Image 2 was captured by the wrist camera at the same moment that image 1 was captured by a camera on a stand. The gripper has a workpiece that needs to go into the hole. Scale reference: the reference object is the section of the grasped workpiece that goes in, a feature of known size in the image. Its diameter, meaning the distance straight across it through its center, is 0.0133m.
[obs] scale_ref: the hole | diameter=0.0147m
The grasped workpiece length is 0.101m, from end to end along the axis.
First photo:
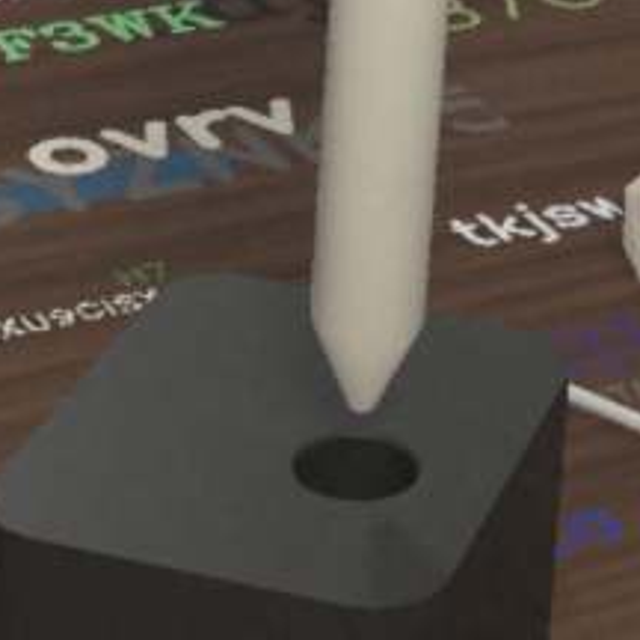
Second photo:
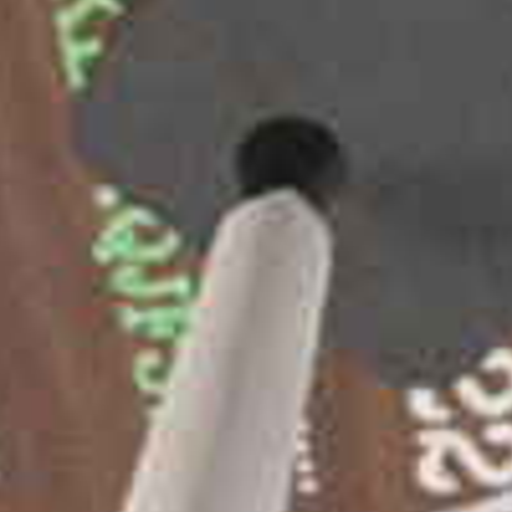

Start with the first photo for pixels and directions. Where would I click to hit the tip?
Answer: (361, 404)
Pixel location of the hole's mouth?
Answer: (356, 465)
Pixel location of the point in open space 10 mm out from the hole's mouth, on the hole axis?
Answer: (360, 390)
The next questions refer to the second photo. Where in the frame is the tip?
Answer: (285, 201)
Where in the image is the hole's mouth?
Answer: (290, 169)
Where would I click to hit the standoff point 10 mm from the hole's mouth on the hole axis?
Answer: (285, 207)
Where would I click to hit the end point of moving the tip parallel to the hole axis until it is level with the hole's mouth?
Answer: (290, 170)
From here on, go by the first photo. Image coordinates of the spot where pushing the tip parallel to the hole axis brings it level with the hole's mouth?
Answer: (357, 465)
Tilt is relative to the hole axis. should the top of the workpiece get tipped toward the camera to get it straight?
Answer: no
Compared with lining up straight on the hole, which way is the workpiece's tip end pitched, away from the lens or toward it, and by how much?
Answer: Away from the lens, 2°
